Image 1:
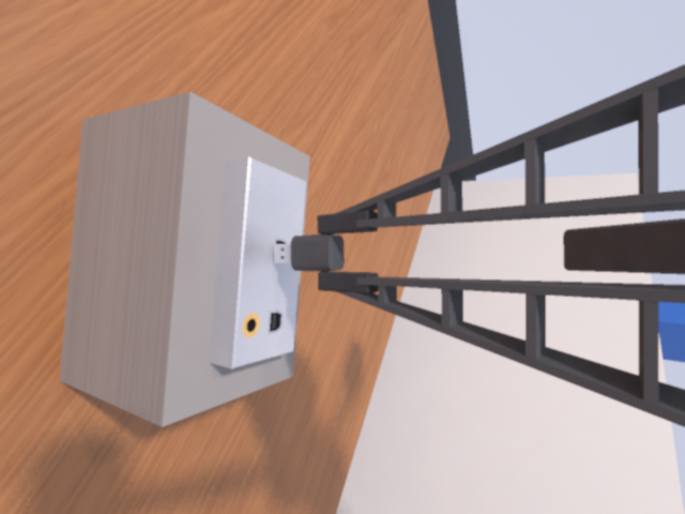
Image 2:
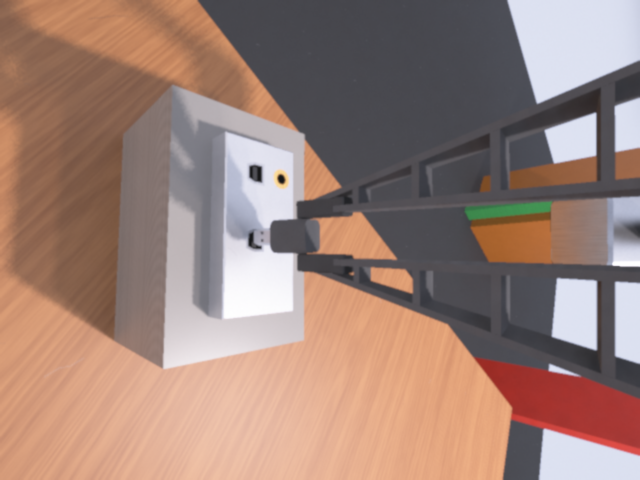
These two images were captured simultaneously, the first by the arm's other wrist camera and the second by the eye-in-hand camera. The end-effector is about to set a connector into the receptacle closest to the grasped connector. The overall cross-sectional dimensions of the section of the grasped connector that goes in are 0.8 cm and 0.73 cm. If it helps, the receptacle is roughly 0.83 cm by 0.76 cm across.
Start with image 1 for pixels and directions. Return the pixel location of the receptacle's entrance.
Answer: (281, 250)
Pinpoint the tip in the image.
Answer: (279, 253)
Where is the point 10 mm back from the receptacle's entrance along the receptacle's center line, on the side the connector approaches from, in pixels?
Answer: (299, 251)
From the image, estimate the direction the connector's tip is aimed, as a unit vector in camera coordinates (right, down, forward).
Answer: [-0.80, 0.00, 0.61]
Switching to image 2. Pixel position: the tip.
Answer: (259, 236)
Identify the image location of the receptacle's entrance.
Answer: (255, 240)
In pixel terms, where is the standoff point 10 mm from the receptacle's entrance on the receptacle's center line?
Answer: (267, 239)
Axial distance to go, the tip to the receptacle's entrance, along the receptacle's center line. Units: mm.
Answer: 0.8 mm
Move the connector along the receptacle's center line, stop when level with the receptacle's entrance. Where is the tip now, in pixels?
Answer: (258, 237)
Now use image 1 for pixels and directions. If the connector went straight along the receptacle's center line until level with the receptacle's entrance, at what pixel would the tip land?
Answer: (278, 253)
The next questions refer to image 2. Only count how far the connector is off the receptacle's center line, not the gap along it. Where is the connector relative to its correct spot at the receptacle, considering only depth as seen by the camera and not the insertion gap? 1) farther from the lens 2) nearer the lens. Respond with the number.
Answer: 1
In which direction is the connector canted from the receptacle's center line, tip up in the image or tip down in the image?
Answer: up
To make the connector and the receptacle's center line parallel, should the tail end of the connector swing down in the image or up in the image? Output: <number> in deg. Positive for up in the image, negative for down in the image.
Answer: 4
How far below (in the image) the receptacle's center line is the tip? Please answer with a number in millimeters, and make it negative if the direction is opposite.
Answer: -1.4
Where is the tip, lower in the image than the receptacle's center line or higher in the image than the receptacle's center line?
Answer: higher
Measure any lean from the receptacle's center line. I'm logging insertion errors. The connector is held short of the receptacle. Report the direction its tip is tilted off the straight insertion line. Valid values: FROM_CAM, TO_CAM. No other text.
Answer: TO_CAM
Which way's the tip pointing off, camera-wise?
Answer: Toward the camera.
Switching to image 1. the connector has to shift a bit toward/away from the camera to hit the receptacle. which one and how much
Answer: away, 2.0 mm
